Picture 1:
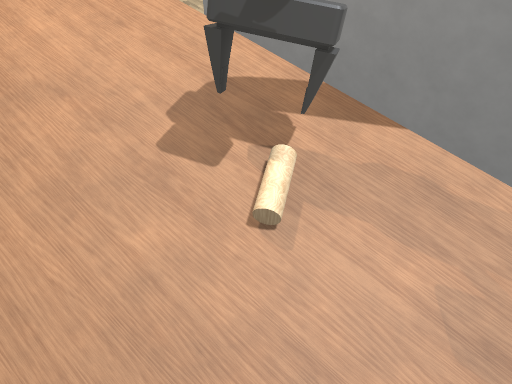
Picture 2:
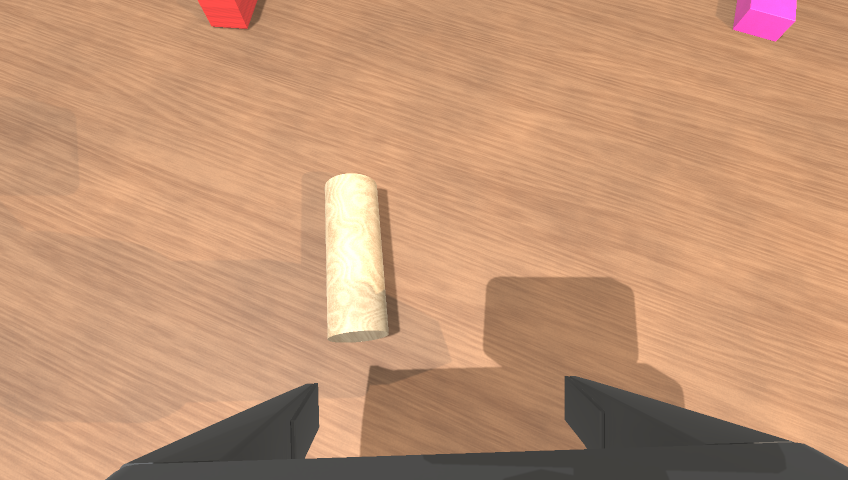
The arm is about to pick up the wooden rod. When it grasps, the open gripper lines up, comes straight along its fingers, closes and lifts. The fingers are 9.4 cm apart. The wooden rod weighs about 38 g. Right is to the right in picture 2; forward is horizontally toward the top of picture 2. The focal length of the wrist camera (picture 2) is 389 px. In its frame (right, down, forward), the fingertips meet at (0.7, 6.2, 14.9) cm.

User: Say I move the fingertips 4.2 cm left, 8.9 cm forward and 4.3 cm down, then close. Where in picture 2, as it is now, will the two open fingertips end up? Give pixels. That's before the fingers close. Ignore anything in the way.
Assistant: (278, 236) and (443, 233)

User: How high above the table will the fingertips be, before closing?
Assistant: 1.2 cm

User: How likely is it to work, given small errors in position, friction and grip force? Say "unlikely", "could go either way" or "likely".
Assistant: likely

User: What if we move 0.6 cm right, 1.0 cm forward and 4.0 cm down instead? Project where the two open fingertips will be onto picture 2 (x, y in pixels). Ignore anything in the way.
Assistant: (352, 383) and (545, 377)

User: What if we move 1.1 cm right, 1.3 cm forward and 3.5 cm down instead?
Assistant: (362, 376) and (558, 370)

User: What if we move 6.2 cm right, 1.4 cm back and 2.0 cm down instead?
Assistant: (477, 440) and (699, 433)
